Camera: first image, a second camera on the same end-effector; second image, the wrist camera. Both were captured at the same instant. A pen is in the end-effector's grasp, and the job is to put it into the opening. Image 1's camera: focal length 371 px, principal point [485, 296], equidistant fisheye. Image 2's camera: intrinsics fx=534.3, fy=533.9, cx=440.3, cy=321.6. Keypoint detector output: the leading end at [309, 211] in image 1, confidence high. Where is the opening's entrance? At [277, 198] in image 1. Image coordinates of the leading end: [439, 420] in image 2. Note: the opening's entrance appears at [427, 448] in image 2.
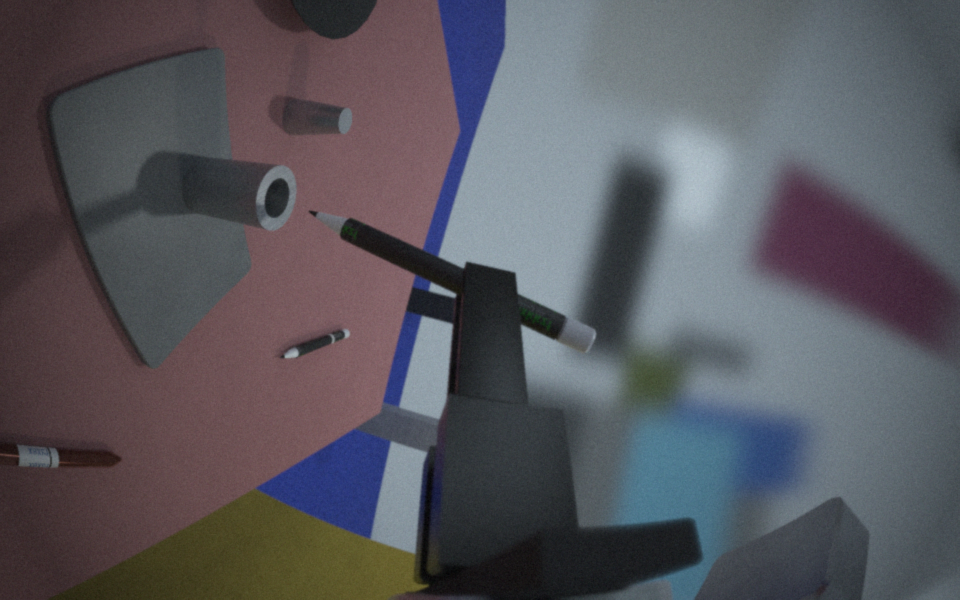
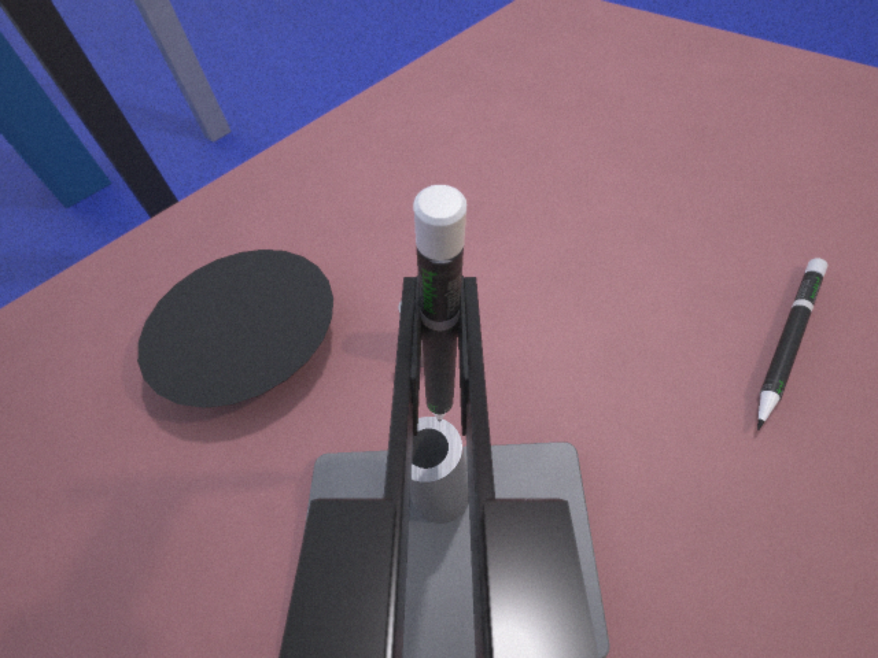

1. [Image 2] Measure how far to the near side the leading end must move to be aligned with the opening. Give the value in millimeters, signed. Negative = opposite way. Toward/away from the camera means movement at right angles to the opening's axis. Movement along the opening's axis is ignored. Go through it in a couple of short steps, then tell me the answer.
Image 2: leading end at [439, 420], opening at [427, 448]
Image 1: leading end at [309, 211], opening at [277, 198]
Let g be the gap along the axis, d the offset away from image 2's camera, and s the offset to the right in image 2
s ≈ 7.9 mm
In image 2 it looks 8.8 mm out along the axis: 0.43 g + 0.9 d - 0.04 s = 8.8
In image 1 it looks 15.8 mm out along the axis: 0.79 g + 0.43 d + 0.44 s = 15.8
Solving: g = 13.6 mm, d = 3.6 mm
=> +3.6
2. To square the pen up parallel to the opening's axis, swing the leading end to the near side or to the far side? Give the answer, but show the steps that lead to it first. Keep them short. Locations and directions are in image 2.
If it were straight, the pen would be seen about 28° from end-on
It's seen about 18° from end-on
Its tail end leans 28 - 18 = 10° to the near side, so its leading end points to the far side
=> near side
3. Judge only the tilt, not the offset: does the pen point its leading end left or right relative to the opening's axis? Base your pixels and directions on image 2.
left
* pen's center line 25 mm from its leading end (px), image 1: [351, 230]
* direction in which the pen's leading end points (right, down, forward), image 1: [-0.90, -0.42, 0.11]
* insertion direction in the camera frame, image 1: [-0.97, -0.25, 0.05]
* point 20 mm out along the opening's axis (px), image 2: [420, 426]
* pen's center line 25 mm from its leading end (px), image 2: [439, 399]
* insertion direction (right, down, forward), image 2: [0.11, 0.61, 0.79]
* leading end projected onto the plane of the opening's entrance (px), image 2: [443, 435]
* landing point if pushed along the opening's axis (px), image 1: [285, 206]
